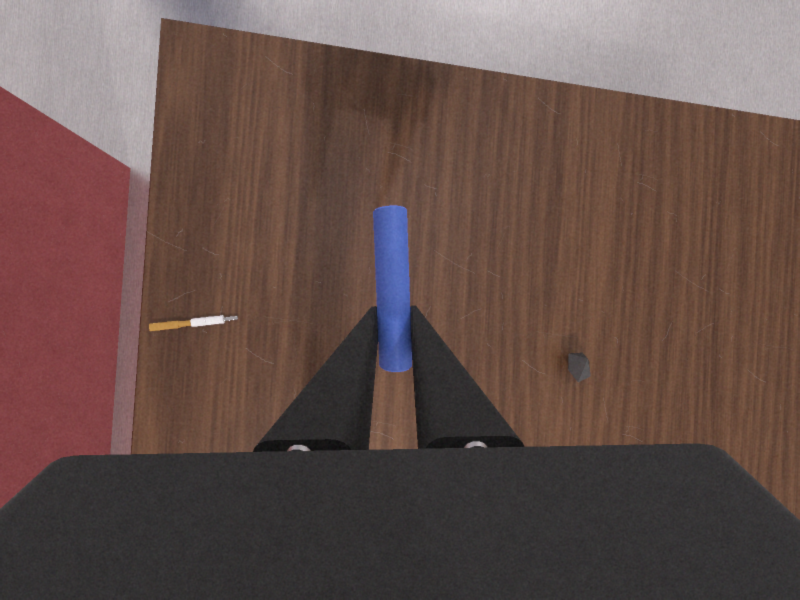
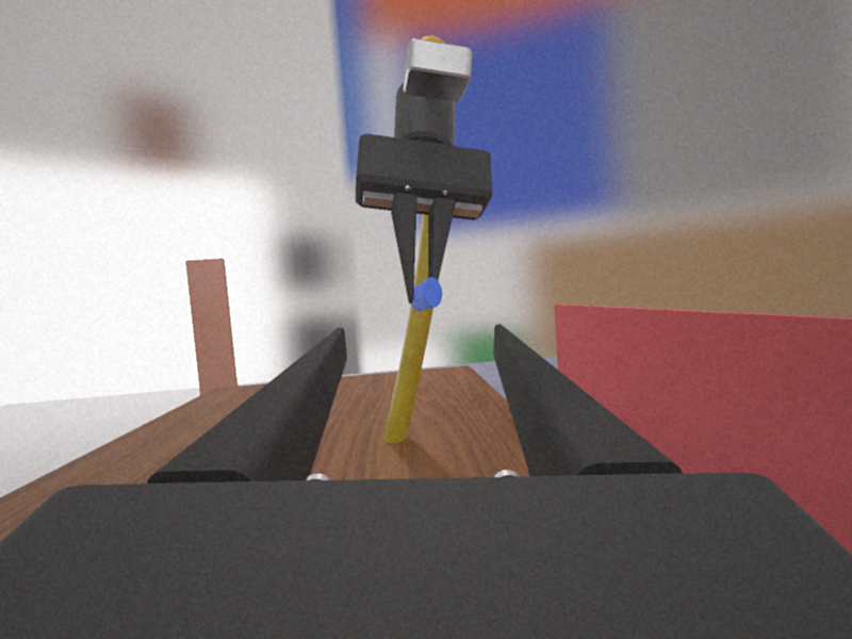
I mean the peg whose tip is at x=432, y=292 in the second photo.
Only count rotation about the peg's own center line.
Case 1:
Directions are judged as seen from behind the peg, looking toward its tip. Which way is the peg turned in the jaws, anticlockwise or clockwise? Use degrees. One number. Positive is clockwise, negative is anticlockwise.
+8.9

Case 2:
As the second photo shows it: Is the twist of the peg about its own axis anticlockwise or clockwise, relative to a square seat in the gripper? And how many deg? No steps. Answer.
Anticlockwise, 8.9 degrees

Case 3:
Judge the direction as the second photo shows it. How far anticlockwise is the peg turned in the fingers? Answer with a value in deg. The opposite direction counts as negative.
+8.9
